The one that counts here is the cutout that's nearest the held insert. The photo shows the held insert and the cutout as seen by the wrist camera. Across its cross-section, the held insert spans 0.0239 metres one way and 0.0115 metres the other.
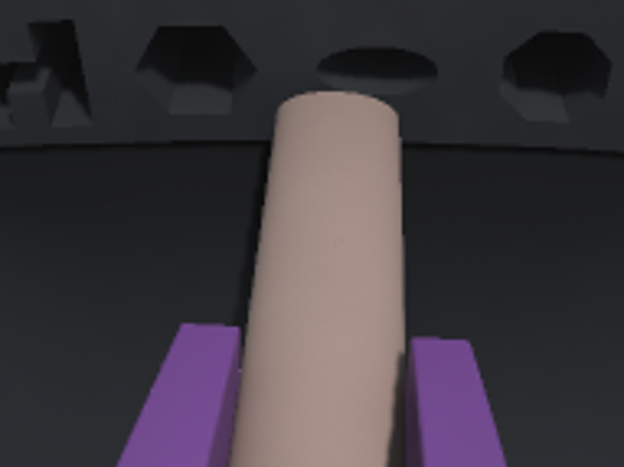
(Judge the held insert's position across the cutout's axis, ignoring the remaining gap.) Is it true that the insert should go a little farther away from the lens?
No

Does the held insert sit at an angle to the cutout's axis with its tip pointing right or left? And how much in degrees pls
right, 2°

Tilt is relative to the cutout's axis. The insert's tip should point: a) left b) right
a

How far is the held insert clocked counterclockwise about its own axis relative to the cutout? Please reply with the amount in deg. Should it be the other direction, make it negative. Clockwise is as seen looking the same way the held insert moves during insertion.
-1

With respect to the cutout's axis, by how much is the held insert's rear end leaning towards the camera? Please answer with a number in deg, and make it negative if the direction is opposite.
5

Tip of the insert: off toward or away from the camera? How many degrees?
Away, 5°

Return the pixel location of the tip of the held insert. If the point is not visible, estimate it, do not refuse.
(337, 114)

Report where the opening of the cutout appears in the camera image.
(377, 71)

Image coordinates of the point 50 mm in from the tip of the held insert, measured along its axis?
(328, 287)

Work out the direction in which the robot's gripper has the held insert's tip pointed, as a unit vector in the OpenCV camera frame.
[0.11, -0.75, 0.66]

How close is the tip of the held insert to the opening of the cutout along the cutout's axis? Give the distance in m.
0.0068 m

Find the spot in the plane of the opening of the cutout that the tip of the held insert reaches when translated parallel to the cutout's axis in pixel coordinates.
(337, 94)

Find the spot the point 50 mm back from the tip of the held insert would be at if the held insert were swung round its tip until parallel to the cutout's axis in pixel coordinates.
(340, 305)

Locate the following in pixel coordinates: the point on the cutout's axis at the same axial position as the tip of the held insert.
(378, 91)

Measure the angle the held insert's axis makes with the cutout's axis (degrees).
5°
